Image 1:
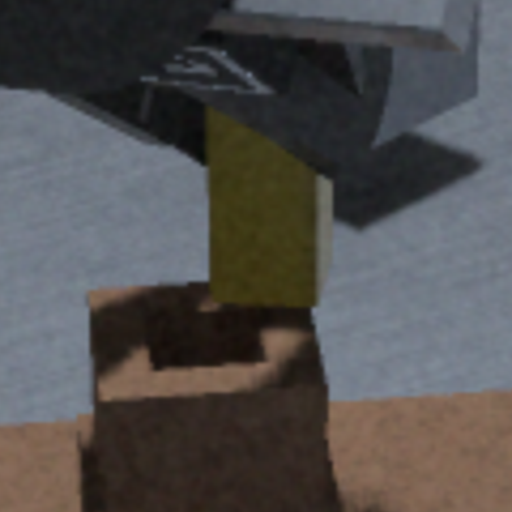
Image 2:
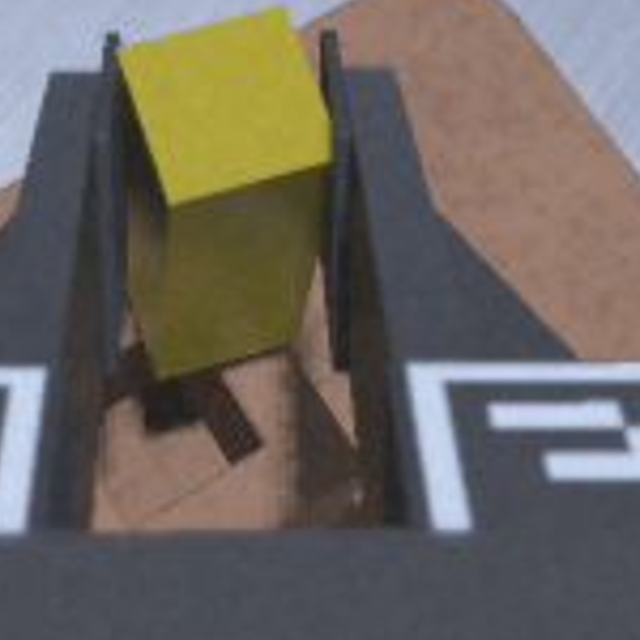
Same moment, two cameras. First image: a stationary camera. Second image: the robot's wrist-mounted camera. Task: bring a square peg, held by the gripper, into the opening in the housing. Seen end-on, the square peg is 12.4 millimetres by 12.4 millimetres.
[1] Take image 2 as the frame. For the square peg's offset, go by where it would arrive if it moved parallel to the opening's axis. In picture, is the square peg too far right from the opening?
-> Yes
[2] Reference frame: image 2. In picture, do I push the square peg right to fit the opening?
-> No
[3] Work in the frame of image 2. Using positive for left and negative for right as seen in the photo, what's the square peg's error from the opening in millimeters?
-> -2 mm
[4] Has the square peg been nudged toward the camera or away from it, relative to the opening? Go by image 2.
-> Away from it
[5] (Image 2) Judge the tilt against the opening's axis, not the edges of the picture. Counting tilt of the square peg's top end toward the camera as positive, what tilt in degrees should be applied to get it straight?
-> 2°
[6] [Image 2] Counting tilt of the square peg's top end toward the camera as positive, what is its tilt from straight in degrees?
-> -2°
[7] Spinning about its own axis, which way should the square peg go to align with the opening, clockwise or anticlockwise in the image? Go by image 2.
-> It should go anticlockwise.
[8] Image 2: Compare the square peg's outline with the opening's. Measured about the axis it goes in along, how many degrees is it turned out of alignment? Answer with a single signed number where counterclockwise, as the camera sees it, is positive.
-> -14 degrees
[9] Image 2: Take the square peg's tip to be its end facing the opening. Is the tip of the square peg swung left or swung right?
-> It's swung right.
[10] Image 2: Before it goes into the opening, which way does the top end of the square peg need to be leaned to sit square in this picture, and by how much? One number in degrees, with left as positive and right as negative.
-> -2°
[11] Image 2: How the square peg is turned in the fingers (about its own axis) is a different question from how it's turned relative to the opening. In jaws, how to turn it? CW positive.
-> +17°
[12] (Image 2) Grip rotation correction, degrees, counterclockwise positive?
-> -17°
